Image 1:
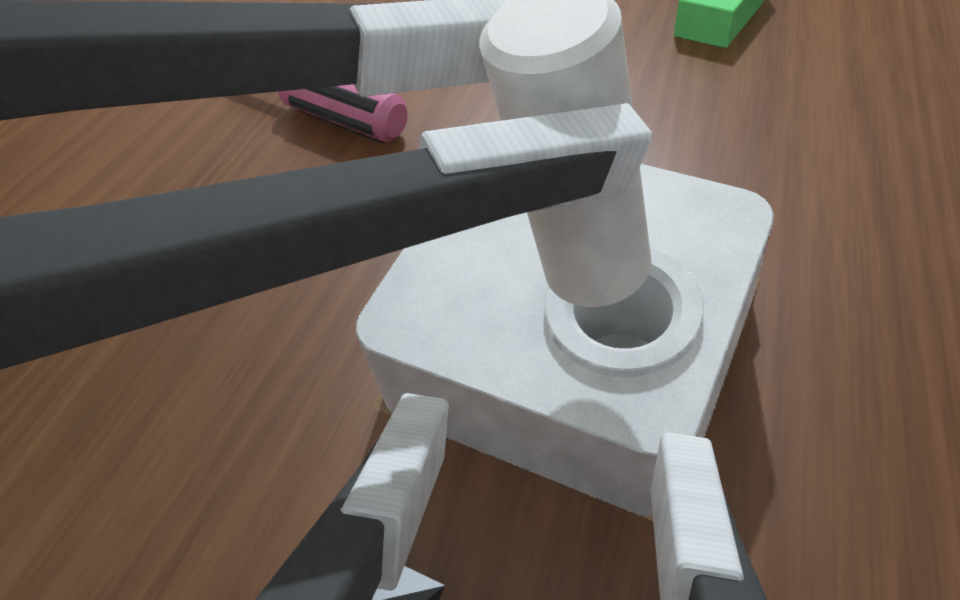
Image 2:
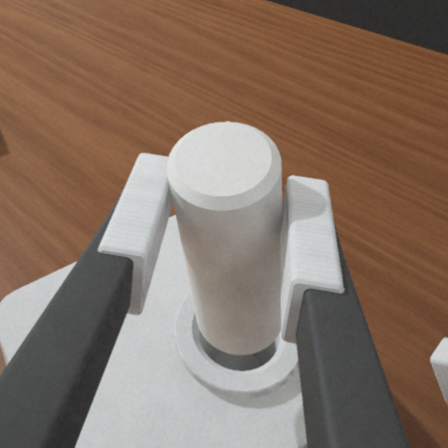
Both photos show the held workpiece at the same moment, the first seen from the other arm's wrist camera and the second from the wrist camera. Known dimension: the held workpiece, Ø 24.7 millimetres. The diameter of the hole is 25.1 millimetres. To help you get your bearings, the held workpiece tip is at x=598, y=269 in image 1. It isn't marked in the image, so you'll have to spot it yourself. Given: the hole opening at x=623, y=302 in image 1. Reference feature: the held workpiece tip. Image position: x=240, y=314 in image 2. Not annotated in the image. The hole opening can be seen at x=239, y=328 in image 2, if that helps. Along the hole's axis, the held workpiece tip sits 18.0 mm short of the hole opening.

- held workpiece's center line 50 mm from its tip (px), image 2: x=228, y=206
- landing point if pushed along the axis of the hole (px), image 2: x=237, y=350
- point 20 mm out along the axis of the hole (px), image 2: x=242, y=288
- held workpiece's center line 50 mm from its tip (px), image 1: x=563, y=99
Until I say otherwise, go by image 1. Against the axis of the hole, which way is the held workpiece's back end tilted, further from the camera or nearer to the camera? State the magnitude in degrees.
further, 1°
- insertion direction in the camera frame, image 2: [0.02, 0.81, 0.58]
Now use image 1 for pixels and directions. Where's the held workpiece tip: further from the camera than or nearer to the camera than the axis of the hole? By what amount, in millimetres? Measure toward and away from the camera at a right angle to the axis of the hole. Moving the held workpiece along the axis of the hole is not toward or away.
nearer, 3.8 mm
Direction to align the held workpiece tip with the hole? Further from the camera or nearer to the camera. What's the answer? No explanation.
further
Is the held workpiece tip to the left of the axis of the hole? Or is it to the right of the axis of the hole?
left
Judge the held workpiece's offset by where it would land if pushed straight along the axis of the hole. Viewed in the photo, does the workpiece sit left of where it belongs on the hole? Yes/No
Yes
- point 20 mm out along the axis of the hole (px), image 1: x=625, y=252
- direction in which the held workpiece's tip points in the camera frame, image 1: [0.24, 0.61, 0.75]
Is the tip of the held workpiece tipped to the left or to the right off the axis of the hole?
right
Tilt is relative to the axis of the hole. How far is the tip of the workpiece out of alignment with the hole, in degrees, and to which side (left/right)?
8 degrees, right
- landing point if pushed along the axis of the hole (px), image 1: x=597, y=314
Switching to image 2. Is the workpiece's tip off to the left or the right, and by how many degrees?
The right, 5°
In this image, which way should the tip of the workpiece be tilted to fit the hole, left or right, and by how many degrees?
Left, 5 degrees
